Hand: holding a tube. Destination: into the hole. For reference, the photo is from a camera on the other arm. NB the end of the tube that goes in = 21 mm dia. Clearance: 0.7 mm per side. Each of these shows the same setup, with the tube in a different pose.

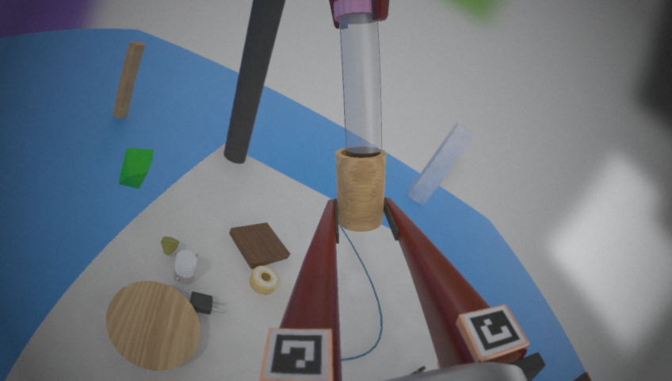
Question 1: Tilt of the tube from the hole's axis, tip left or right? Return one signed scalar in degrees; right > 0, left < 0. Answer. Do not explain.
1
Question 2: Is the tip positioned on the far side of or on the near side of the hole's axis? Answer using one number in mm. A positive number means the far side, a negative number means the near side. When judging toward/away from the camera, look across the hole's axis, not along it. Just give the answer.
1.6
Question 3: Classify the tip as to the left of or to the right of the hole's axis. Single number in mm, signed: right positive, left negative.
1.8

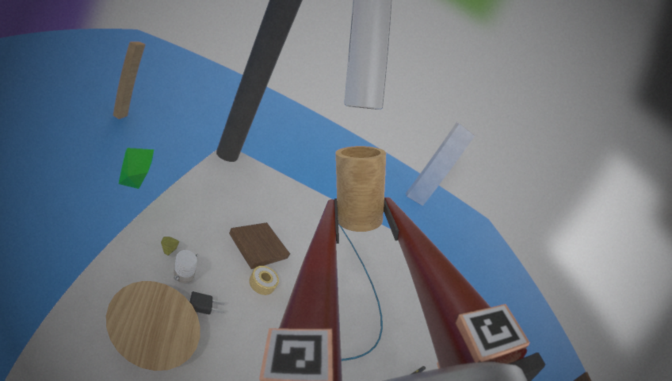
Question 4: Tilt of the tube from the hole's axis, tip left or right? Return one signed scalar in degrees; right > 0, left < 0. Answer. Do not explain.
-6
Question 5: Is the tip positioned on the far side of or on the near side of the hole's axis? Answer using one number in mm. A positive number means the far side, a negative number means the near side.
-1.6
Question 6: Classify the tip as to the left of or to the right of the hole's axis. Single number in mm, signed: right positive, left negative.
1.5

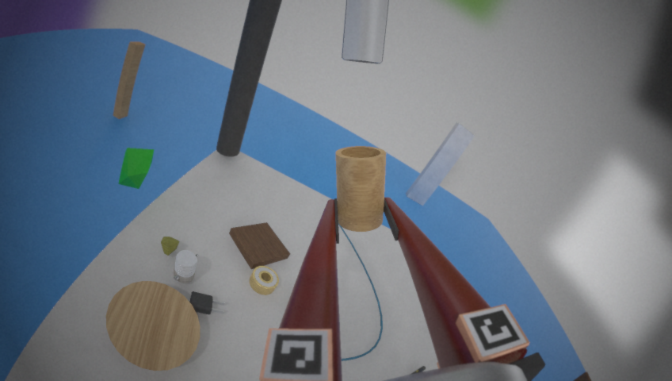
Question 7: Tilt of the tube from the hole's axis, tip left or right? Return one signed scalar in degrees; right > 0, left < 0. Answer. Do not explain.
-7
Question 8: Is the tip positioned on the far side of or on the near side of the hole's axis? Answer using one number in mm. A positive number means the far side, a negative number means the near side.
-6.5
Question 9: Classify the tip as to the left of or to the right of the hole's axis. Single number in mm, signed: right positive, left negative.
1.0

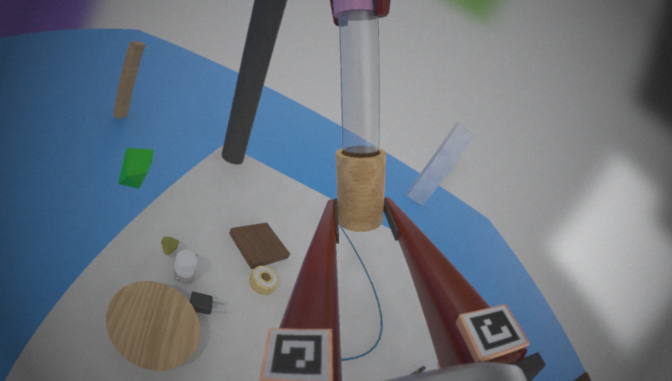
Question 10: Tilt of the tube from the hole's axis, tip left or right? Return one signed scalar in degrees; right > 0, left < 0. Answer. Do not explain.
0
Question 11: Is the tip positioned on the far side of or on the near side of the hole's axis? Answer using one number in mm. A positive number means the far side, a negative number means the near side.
0.0
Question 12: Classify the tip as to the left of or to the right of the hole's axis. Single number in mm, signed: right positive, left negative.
0.0

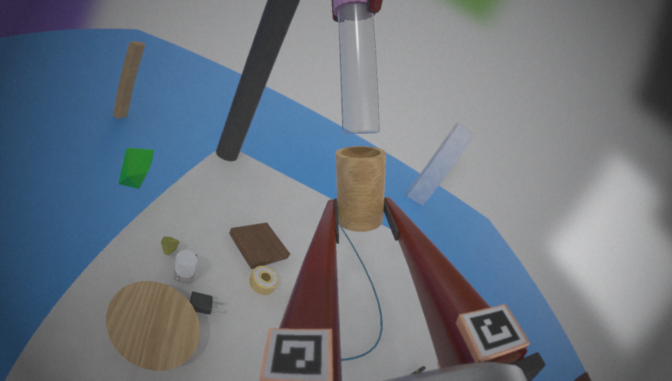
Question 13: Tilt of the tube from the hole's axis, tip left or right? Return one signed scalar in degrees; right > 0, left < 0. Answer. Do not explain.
2
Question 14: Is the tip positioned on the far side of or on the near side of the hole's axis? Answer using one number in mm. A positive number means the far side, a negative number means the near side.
0.5
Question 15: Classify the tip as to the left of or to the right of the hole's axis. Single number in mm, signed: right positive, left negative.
0.2

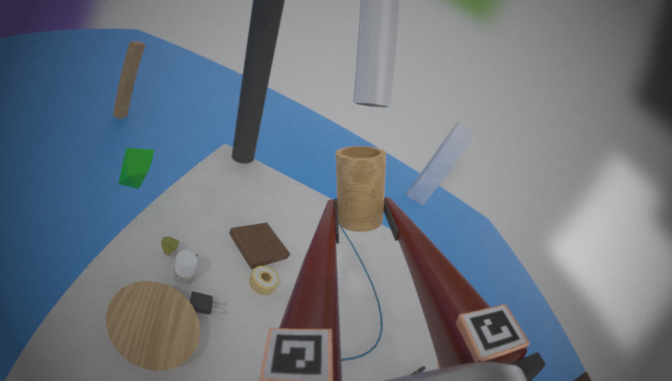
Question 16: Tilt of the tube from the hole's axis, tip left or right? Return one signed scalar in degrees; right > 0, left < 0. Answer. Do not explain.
-5
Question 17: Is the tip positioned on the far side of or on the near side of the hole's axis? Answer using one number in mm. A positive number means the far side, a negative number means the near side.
5.3
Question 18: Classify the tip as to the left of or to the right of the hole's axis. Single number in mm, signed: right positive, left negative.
6.2

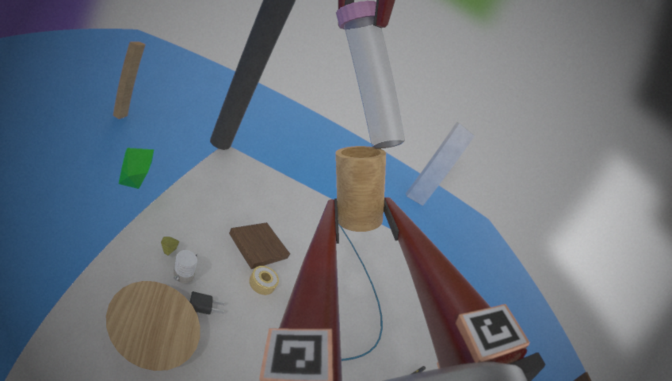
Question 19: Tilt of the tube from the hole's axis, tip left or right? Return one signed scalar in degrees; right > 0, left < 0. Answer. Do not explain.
12
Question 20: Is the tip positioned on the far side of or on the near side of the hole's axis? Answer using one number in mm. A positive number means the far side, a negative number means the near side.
12.6
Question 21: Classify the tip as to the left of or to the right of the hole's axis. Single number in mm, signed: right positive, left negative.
16.2

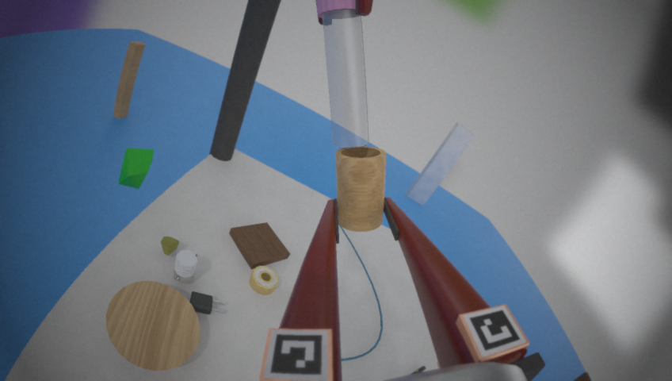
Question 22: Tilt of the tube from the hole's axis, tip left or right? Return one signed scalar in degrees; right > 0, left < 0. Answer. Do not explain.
3
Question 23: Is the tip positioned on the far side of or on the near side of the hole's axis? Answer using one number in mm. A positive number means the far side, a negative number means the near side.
5.5
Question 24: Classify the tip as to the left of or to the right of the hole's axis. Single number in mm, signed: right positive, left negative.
-5.5
